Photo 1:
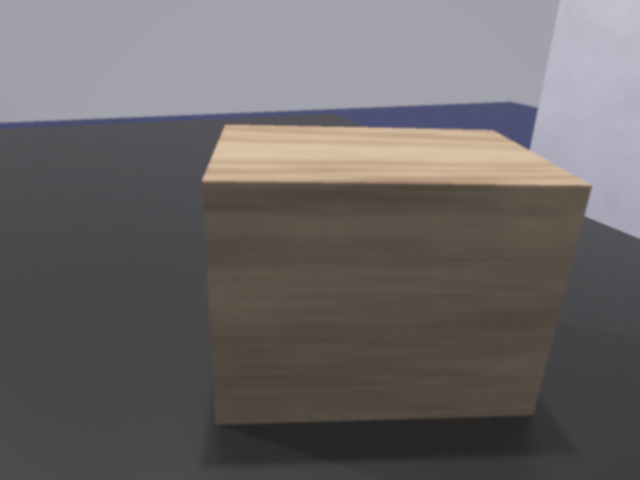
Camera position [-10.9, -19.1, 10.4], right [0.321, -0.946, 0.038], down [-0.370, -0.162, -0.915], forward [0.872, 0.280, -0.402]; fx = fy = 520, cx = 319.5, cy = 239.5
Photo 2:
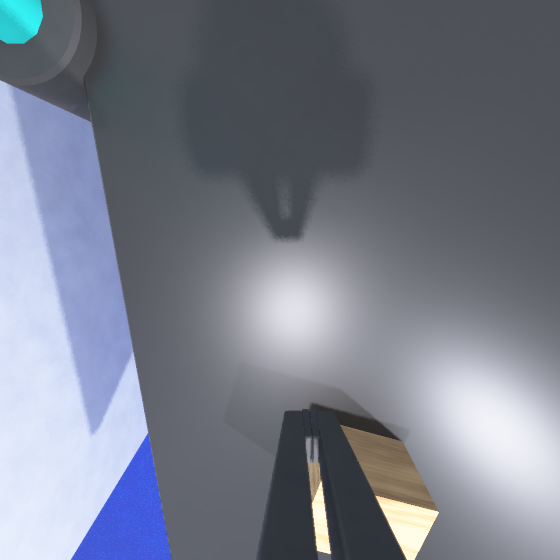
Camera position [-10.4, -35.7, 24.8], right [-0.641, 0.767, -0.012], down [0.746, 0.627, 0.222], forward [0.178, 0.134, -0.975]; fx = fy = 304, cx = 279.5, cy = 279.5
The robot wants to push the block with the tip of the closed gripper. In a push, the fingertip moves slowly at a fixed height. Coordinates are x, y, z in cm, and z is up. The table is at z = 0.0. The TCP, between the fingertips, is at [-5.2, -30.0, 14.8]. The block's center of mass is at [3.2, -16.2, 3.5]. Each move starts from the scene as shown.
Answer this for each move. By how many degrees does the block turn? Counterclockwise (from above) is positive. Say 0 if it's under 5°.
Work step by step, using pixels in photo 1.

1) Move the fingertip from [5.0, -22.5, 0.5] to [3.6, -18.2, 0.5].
Center of mass: [369, 260]
Path: [563, 352] to [424, 347]
Looking along the push, its line passes 0.3 cm left of the center of mass.
That leaves almost no lever to turn it.
Answer: 0

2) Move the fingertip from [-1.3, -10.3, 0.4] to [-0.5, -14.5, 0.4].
Center of mass: [369, 260]
Path: [123, 383] to [270, 404]
Looking along the push, its line passes 3.4 cm right of the center of mass.
Pushing on the right turns it counterclockwise.
Answer: 23

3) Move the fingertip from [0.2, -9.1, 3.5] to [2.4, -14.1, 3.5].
Center of mass: [369, 260]
Path: [111, 258] to [296, 258]
The line of the push goes through the center of mass.
That leaves almost no lever to turn it.
Answer: 0

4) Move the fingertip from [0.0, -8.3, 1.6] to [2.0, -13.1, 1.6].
Center of mass: [369, 260]
Path: [91, 313] to [261, 312]
Looking along the push, its line passes 0.1 cm left of the center of mass.
That leaves almost no lever to turn it.
Answer: 0

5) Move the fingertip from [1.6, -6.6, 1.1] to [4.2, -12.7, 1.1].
Center of mass: [369, 260]
Path: [86, 293] to [276, 291]
Looking along the push, its line passes 2.3 cm left of the center of mass.
Pushing on the left turns it clockwise.
Answer: -16
